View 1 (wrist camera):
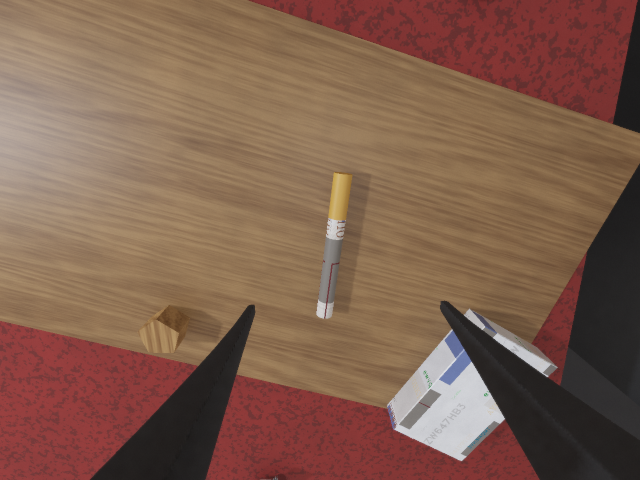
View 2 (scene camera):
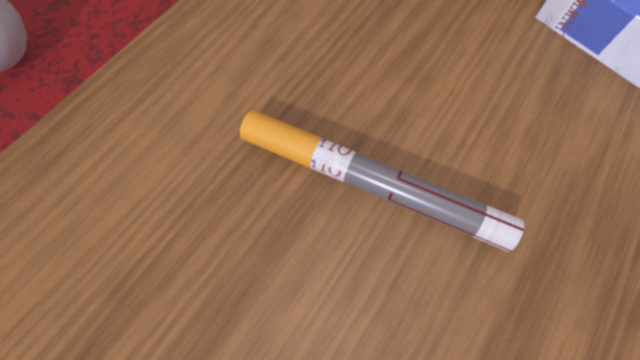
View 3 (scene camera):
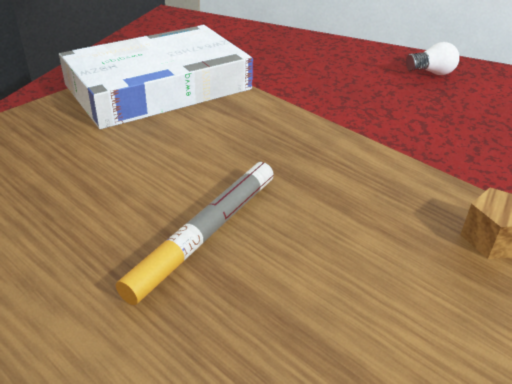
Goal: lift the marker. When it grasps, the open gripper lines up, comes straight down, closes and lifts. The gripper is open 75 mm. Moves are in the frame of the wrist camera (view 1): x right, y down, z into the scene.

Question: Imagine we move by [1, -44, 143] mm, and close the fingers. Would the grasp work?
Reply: No

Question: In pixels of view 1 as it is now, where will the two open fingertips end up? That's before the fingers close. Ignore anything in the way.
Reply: [290, 221] and [376, 219]

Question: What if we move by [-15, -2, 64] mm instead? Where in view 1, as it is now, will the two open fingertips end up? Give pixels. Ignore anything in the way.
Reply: [251, 281] and [374, 278]

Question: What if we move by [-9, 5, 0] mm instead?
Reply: [233, 320] and [418, 317]

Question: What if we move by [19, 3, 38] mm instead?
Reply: [306, 297] and [447, 294]

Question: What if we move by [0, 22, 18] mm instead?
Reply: [263, 347] and [424, 343]

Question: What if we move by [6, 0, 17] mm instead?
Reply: [275, 301] and [437, 297]

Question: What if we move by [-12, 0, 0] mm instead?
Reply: [225, 308] and [410, 304]

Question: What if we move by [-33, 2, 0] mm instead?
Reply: [174, 313] and [359, 309]
